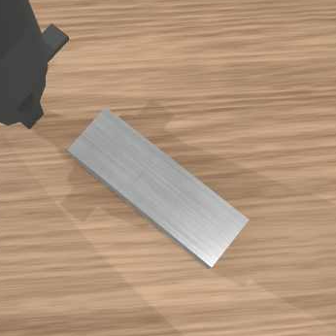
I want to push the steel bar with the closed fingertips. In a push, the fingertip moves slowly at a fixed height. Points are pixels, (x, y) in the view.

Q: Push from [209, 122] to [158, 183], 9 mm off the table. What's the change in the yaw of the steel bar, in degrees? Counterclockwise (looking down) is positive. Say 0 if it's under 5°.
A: 0
